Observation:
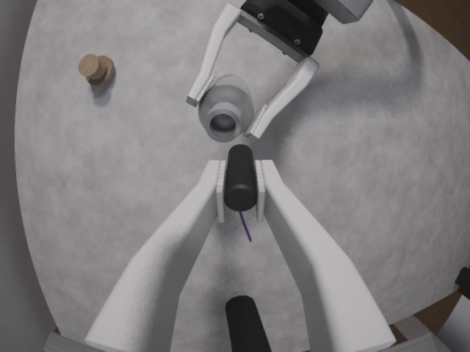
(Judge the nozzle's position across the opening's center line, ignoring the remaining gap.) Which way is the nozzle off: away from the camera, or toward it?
away
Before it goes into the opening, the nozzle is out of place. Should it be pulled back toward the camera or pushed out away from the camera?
Pulled back
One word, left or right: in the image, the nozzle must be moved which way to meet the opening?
left
